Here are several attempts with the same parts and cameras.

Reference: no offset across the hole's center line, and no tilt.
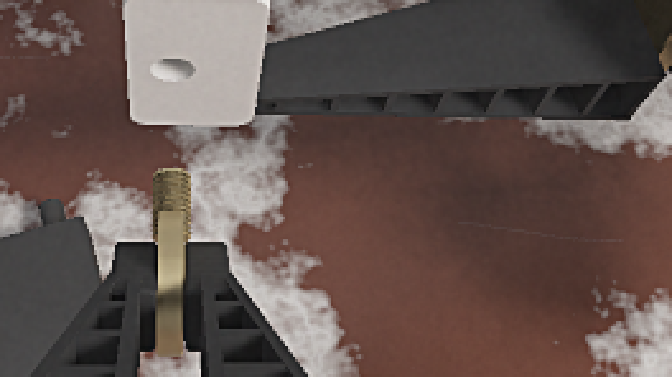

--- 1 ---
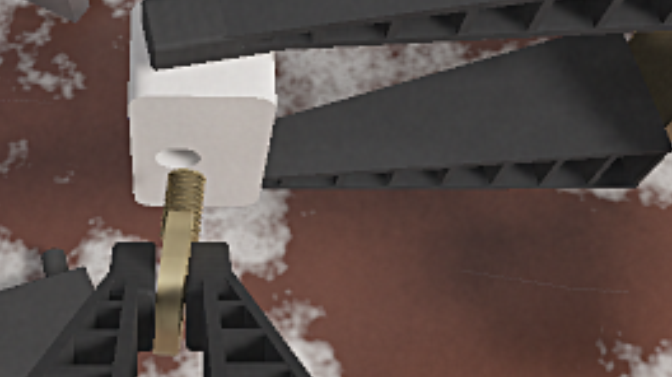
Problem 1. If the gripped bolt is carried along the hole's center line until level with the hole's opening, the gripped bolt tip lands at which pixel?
(187, 144)
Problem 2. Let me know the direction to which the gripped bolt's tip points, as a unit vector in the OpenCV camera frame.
[0.06, -0.89, 0.46]

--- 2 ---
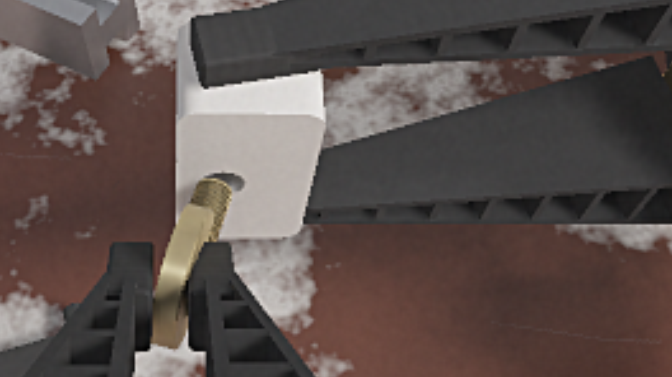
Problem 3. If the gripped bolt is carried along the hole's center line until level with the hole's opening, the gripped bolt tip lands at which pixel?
(214, 183)
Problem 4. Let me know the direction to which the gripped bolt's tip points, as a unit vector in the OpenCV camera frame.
[0.22, -0.70, 0.68]

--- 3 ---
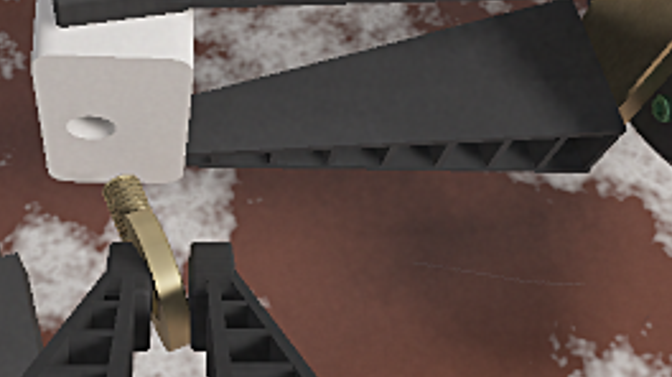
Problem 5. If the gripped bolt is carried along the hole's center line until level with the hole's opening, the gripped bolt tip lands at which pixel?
(121, 155)
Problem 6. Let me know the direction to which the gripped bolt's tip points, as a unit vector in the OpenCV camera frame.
[-0.40, -0.78, 0.49]

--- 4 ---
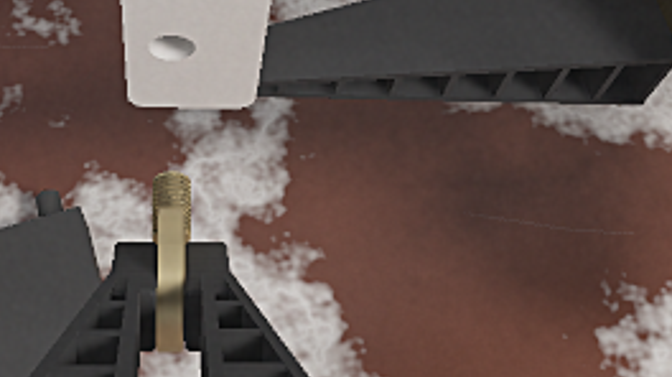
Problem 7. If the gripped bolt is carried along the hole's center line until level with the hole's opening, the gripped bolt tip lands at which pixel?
(172, 78)
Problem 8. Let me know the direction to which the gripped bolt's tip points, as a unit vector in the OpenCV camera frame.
[-0.06, -0.81, 0.58]
